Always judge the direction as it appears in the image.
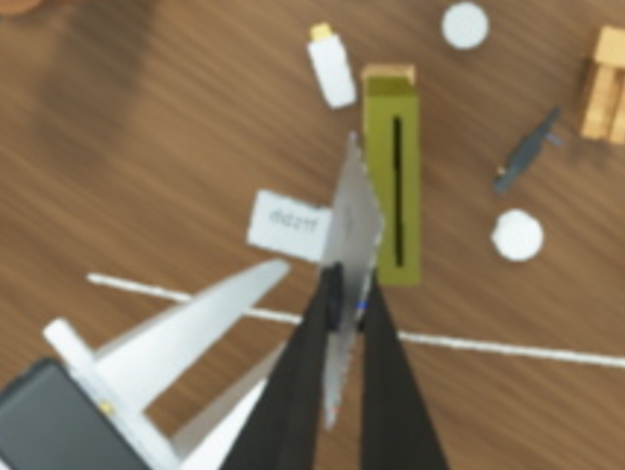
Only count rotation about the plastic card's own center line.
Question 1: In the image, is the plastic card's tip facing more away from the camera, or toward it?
away

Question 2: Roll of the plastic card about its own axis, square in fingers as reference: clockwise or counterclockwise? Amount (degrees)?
14 deg clockwise
